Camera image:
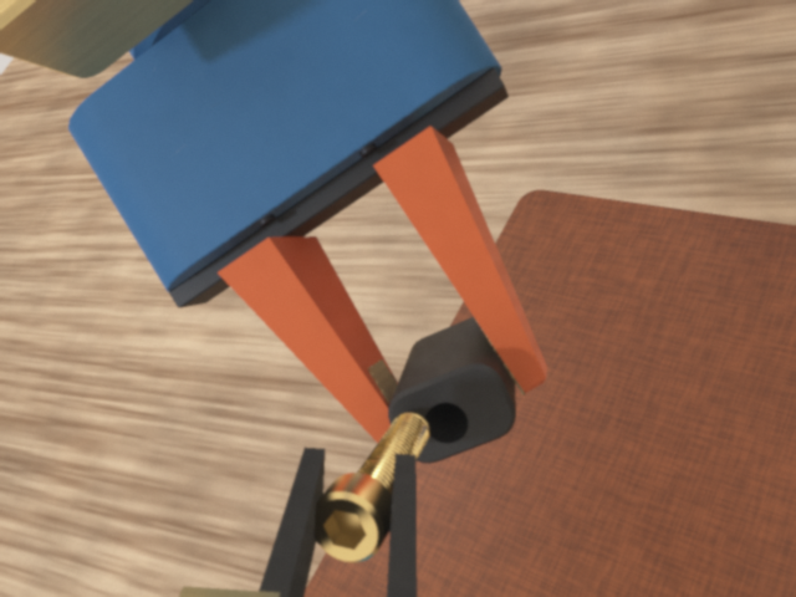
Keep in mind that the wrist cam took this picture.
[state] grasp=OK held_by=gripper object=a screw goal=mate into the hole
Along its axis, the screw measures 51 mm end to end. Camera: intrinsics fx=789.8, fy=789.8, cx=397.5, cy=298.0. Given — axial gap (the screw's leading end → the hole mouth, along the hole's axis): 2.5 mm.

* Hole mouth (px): (446, 423)
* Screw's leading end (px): (411, 429)
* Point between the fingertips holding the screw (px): (358, 483)
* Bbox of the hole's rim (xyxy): [424, 402, 468, 443]
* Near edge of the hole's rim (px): (451, 403)
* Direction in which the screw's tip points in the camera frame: [0.27, -0.23, 0.93]
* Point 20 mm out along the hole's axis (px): (440, 456)
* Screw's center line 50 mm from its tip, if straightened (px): (382, 531)
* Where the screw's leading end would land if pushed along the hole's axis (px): (412, 426)
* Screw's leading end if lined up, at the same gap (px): (445, 426)
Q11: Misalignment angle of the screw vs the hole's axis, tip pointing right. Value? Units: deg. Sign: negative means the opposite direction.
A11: +8.1
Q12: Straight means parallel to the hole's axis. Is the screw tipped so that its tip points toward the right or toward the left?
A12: Its tip points toward the right.
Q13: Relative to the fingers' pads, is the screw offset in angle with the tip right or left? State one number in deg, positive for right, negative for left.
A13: +14.7
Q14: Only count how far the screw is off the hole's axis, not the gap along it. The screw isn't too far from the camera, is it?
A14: Yes, it is.
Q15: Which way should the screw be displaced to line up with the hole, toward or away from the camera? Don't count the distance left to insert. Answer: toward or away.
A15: toward
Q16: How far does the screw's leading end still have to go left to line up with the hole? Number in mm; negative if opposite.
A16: -8
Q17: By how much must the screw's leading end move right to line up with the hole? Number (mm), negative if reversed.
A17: +8
